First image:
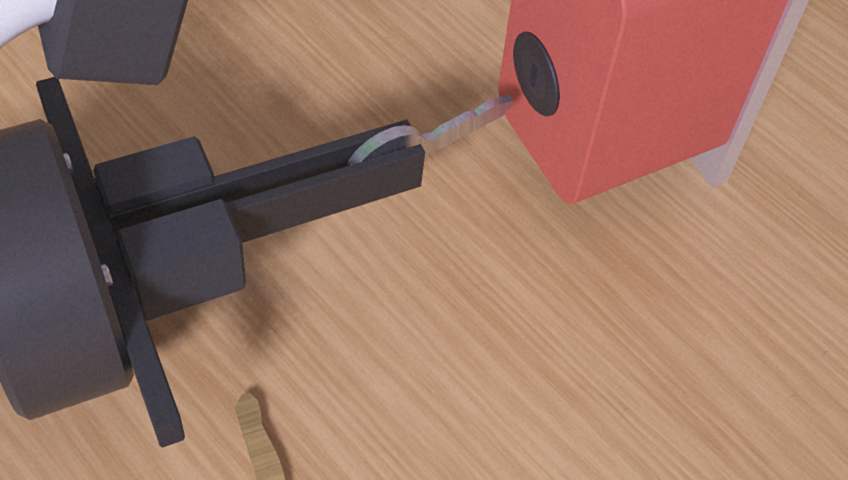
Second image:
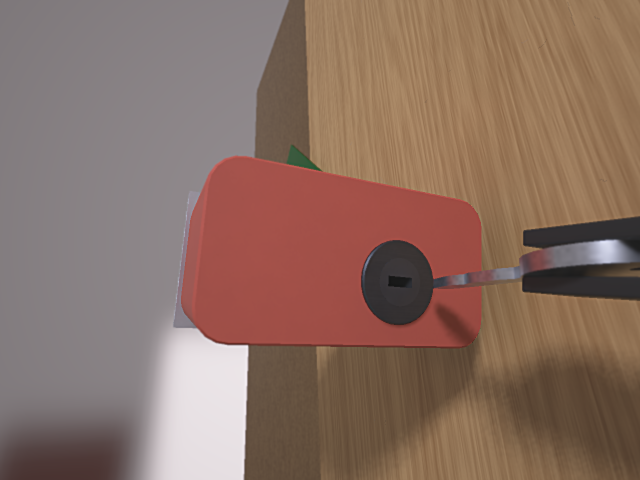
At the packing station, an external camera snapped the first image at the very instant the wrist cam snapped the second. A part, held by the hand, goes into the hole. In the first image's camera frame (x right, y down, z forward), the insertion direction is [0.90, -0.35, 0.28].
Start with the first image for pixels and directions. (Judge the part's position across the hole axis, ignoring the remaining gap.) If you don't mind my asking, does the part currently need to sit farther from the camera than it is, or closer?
closer
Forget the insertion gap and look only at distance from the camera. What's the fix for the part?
Move it toward the camera.
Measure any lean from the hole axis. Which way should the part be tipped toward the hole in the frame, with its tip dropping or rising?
dropping
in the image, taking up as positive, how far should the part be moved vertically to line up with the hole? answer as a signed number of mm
+4.2 mm
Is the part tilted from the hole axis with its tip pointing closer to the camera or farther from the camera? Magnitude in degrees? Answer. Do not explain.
Closer, 0.8°
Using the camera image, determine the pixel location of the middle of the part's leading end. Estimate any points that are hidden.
[510, 100]
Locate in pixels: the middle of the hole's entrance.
[533, 75]
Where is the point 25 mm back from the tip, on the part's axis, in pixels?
[431, 140]
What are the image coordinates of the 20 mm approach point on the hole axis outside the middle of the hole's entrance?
[467, 98]
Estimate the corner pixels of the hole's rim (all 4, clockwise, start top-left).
[532, 61], [538, 69], [534, 88], [529, 81]
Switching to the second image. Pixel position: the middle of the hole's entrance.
[400, 282]
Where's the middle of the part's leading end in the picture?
[436, 284]
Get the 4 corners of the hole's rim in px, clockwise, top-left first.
[388, 275], [412, 277], [411, 288], [388, 286]
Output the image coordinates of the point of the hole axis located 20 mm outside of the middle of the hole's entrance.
[450, 281]
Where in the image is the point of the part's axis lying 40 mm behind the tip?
[601, 263]
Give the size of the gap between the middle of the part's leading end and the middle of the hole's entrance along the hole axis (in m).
0.0062 m
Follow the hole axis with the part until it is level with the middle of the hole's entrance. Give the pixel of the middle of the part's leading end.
[421, 284]
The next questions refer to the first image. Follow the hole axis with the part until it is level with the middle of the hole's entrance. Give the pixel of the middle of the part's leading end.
[530, 92]
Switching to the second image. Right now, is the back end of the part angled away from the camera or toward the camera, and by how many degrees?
Away from the camera, 5.1 degrees
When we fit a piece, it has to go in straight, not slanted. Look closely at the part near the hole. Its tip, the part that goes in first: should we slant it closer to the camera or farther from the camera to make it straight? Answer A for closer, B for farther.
B
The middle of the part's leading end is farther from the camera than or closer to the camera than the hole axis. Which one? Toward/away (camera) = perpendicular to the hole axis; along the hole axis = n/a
Farther
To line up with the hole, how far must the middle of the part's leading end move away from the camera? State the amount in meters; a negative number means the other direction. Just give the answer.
-0.0073
